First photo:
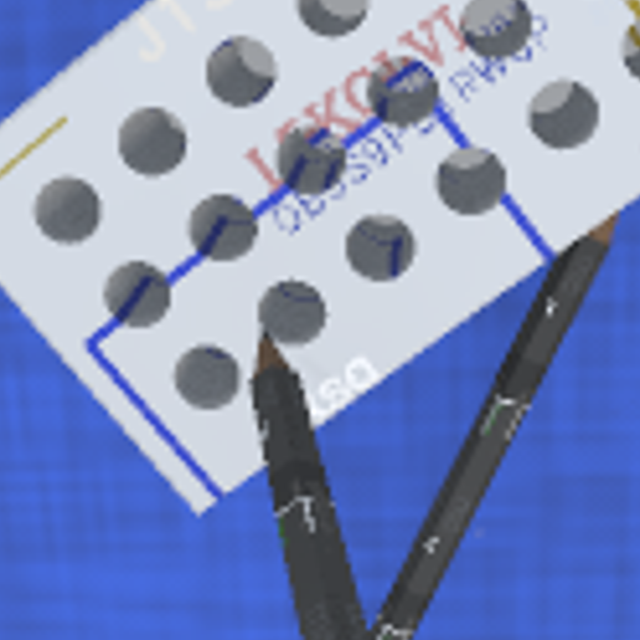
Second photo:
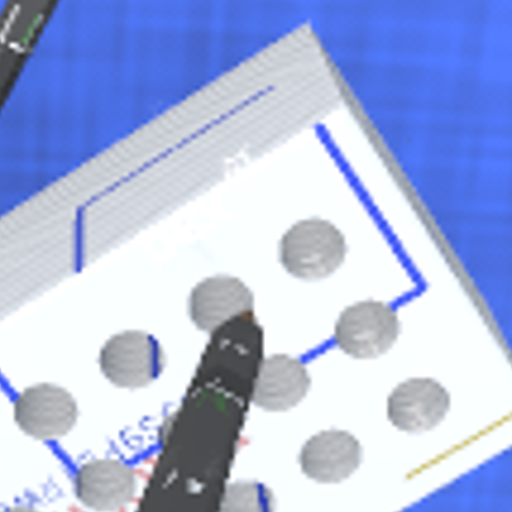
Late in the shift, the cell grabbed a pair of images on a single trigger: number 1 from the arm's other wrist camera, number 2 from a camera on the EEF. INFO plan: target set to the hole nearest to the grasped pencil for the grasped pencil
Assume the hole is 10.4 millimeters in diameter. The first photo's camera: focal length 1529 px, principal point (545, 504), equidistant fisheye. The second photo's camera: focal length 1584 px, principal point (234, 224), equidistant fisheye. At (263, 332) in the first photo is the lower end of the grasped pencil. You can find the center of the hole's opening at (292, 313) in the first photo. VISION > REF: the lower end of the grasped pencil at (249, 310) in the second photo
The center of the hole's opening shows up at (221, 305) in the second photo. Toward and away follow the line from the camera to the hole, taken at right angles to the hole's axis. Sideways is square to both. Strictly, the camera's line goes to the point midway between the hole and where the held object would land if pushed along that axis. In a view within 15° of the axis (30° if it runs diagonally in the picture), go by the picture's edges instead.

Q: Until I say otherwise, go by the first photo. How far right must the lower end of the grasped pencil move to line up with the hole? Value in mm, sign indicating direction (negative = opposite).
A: 3.1
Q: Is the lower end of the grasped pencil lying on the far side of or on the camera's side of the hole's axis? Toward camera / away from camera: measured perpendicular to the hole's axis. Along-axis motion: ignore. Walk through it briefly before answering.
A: The first photo: leading end at (263, 332), hole at (292, 313)
The second photo: leading end at (249, 310), hole at (221, 305)
Let g be the gap along the axis, d the offset away from the first photo's camera, and s the offset to the right in the first photo
s ≈ -3.1 mm
In the first photo it looks 4.0 mm out along the axis: 0.27 g + 0.96 d + 0.02 s = 4.0
In the second photo it looks 1.5 mm out along the axis: 0.43 g - 0.76 d - 0.48 s = 1.5
Solving: g = 5.0 mm, d = 2.8 mm
Answer: far side
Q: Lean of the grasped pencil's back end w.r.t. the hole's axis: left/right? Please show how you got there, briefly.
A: Leading end at (263, 332)
50 mm back along its center line: (305, 515)
If it were straight, that would be at (221, 450)
The difference has a component of 100.1 px right
At about 8.49 px/mm, that's 100.1 / 8.49 = 11.8 mm
Its back end leans asin(11.8 / 50) = 14° that way, so its leading end points left
Answer: right
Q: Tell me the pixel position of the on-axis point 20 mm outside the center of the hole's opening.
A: (280, 351)
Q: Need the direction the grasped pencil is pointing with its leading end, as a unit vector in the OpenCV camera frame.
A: [-0.26, -0.53, 0.81]
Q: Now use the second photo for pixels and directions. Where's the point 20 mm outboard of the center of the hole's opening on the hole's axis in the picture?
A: (230, 365)
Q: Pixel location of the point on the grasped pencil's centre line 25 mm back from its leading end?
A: (233, 355)
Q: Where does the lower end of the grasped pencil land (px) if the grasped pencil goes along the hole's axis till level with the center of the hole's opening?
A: (247, 297)
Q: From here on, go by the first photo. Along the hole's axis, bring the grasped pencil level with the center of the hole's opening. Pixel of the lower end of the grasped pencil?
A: (266, 324)
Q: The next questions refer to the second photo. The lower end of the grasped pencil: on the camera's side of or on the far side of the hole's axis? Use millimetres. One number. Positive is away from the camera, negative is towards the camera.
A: -0.6
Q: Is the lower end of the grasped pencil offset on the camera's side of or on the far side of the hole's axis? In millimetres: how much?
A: 0.6 mm to the camera's side
